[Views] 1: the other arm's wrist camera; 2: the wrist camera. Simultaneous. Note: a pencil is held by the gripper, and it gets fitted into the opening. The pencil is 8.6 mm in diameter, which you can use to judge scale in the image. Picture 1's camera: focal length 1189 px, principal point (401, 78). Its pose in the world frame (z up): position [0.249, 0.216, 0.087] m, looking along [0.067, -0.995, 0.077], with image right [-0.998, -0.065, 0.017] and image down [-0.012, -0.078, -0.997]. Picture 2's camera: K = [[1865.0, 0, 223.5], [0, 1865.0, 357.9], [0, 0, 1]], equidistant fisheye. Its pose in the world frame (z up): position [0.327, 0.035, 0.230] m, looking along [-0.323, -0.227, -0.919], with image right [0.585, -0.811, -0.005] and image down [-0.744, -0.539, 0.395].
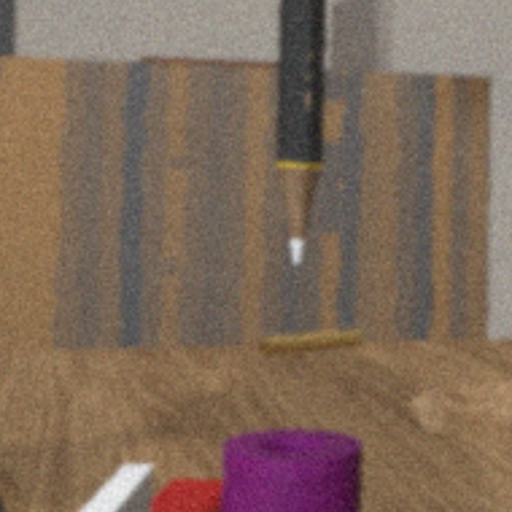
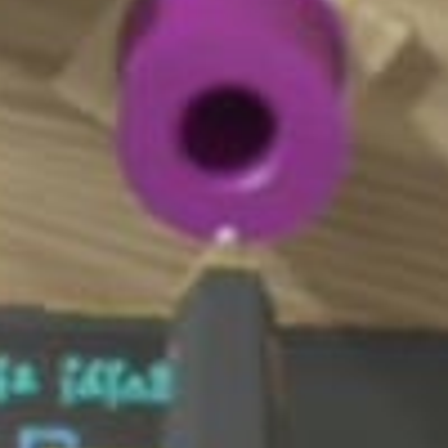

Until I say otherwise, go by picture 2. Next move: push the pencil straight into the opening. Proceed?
Yes. It's lined up and straight, so slide it straight in.
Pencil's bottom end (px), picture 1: (297, 263)
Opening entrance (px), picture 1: (293, 443)
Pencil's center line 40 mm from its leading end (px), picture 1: (302, 41)
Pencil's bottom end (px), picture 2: (227, 234)
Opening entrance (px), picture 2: (229, 136)
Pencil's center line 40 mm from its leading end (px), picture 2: (224, 420)
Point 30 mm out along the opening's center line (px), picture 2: (228, 229)
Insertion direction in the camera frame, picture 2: [0.01, -0.39, 0.92]
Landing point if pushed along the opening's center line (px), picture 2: (228, 135)
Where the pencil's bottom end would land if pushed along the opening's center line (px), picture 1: (292, 444)

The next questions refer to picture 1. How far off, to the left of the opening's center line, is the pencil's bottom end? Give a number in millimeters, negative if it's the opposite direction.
0.1
